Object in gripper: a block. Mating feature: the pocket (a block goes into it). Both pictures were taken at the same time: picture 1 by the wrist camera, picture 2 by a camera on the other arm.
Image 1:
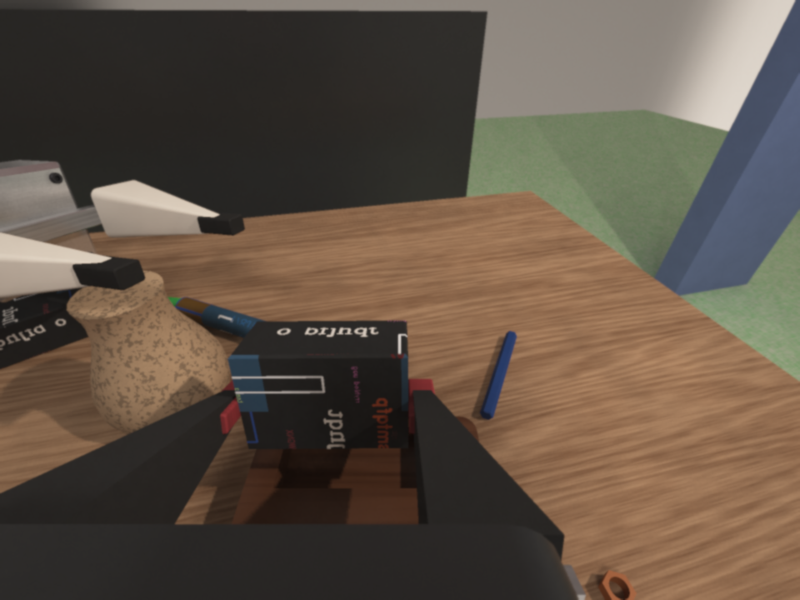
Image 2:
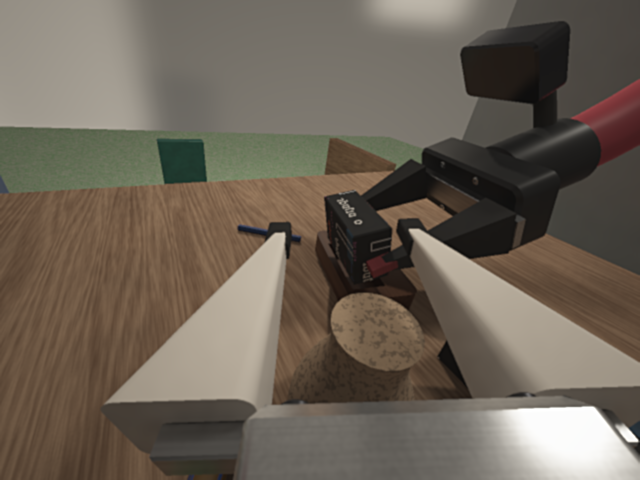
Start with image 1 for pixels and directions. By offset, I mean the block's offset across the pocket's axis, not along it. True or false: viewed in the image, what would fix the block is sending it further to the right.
True
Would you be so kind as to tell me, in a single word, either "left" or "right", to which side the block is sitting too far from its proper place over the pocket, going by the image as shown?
left
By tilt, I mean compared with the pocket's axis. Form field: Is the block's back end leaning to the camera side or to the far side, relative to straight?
The back end leans 13° to the far side.
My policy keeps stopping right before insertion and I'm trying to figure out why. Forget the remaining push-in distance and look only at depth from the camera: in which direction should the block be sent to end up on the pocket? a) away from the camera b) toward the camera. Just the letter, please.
b
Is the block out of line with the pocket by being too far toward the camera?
No
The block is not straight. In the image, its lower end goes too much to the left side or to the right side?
left
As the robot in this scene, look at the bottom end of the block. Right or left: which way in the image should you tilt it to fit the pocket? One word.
right
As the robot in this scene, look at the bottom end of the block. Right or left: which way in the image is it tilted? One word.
left
